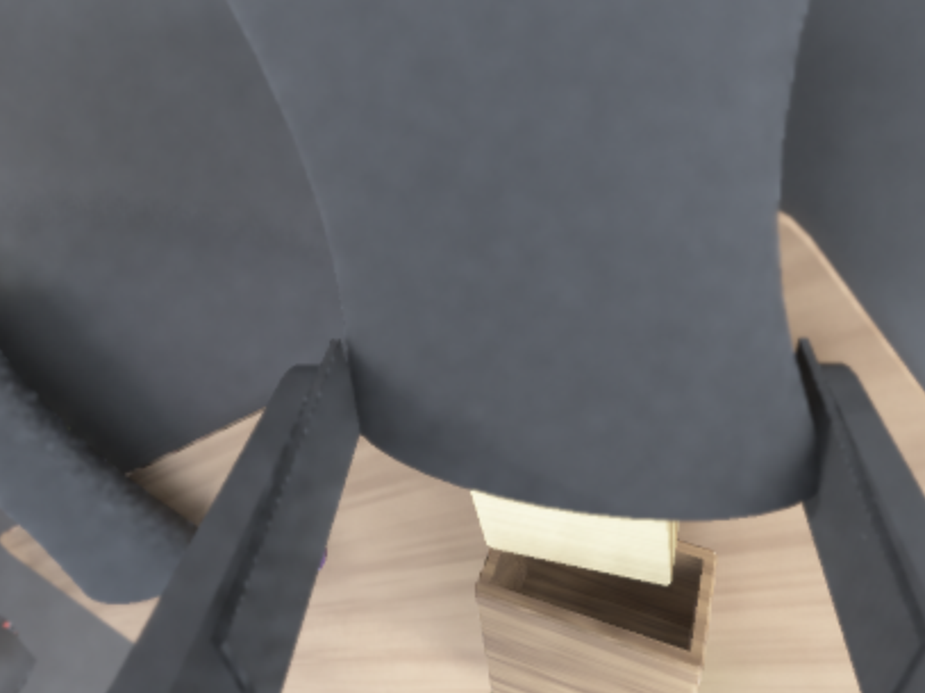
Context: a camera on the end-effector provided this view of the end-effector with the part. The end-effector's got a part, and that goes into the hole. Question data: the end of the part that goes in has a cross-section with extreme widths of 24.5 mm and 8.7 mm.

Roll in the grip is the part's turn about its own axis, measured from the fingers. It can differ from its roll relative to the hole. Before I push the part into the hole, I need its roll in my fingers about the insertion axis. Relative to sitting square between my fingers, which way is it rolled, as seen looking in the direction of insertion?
Clockwise
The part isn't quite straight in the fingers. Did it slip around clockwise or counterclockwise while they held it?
It slipped around clockwise, 15 degrees.
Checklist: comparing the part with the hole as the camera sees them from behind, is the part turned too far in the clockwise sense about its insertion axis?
No
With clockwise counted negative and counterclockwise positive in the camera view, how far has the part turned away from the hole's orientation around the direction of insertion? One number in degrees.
+2°
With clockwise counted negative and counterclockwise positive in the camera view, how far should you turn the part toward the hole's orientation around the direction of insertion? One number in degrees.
-2°
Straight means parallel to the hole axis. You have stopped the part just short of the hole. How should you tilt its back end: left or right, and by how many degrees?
Right, 6°
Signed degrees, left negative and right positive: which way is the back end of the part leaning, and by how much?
-6°
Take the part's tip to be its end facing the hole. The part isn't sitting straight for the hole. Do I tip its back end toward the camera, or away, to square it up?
Toward
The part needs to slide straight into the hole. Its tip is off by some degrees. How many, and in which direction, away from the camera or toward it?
2 degrees, toward the camera.
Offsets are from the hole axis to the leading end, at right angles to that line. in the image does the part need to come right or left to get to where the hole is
right
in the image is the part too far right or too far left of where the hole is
too far left
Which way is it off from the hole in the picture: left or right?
Left
